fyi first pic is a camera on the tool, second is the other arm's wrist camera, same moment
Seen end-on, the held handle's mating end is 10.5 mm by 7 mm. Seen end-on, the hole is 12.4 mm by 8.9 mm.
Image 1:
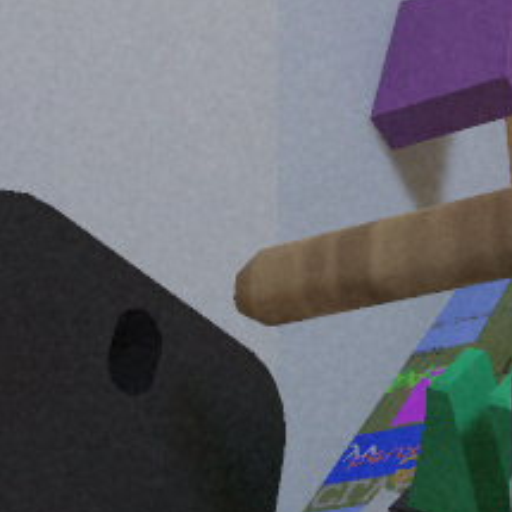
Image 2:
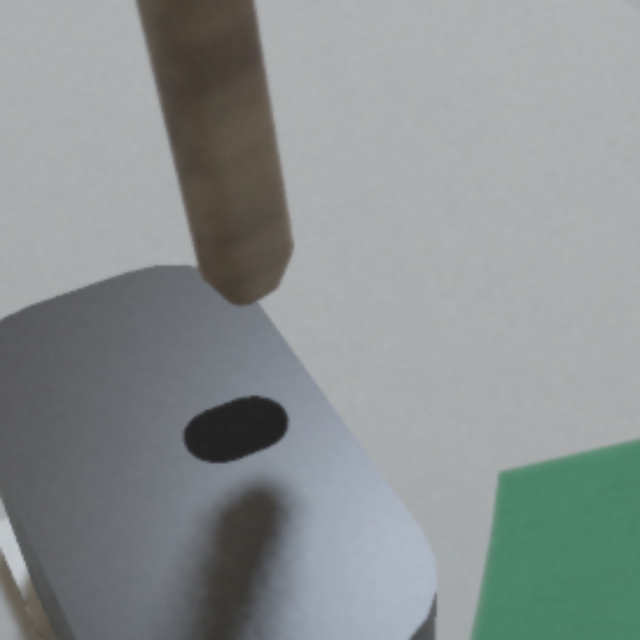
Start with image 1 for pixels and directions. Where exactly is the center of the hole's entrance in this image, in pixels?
(135, 351)
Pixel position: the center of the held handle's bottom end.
(245, 292)
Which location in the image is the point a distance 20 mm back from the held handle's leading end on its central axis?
(373, 263)
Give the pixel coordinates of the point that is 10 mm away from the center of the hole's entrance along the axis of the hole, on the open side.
(195, 337)
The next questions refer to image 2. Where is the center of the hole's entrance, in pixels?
(236, 429)
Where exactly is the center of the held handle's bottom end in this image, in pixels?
(252, 287)
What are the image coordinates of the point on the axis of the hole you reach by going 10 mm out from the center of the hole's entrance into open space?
(226, 364)
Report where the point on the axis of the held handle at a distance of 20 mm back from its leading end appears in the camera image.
(219, 119)
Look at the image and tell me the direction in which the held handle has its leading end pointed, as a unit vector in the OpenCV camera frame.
[0.10, 0.62, 0.77]
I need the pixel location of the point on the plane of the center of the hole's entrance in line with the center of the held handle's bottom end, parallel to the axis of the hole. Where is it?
(266, 408)
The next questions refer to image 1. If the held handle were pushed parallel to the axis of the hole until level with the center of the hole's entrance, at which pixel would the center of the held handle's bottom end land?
(137, 318)
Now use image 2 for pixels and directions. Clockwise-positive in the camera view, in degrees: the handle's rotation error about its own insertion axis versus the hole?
-12°
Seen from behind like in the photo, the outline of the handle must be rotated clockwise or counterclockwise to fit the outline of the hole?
clockwise
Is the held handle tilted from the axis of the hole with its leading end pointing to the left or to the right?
right
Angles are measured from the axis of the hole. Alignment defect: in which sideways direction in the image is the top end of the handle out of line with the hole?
Left
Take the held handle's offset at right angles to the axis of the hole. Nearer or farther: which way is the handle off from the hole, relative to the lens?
Farther
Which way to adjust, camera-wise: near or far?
Near.
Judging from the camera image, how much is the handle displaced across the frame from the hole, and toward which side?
3.8 mm toward the right
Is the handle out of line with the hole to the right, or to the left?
right
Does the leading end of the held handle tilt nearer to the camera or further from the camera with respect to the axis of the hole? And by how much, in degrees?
1° nearer
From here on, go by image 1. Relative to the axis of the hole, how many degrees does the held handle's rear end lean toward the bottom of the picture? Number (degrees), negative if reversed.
1
